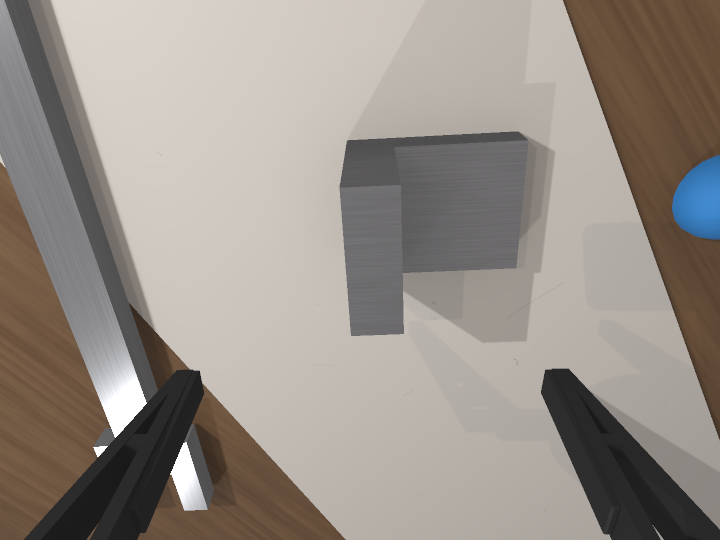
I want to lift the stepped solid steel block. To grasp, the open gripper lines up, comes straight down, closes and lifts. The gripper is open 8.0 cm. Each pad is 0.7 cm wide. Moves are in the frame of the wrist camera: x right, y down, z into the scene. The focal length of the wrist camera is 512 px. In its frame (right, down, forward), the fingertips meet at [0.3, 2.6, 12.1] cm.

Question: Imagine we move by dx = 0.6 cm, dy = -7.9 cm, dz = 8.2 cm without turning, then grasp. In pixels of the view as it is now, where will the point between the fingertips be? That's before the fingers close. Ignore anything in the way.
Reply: [382, 137]

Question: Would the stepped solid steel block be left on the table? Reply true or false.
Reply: true

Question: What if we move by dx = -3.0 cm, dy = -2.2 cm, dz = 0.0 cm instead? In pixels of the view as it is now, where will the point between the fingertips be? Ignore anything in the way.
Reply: [245, 285]

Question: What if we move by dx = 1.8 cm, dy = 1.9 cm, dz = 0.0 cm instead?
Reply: [448, 463]

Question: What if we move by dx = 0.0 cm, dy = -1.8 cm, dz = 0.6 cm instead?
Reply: [370, 302]

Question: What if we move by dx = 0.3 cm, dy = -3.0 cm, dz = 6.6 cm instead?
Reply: [374, 259]

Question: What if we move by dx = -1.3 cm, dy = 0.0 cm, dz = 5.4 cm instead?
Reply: [330, 346]

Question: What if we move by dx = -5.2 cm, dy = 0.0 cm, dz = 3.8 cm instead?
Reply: [200, 354]

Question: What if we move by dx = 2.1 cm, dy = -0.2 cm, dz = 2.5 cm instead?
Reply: [444, 354]
